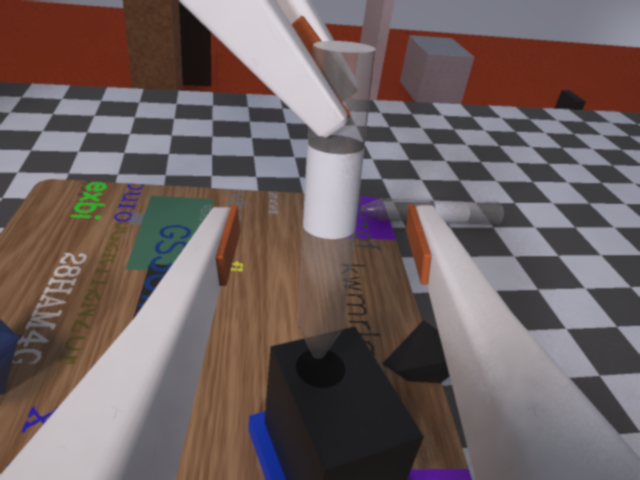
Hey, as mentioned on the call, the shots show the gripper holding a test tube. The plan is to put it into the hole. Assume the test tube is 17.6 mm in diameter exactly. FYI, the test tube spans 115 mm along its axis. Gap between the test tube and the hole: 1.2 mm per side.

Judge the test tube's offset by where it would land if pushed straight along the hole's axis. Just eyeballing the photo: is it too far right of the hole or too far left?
It's too far left.
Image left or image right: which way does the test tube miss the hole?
Image left
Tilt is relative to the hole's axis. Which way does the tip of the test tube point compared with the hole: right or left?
Right
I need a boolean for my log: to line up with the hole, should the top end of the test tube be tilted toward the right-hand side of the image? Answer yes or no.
yes
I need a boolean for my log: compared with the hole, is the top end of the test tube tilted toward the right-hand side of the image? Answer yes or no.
no
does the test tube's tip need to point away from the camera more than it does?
yes
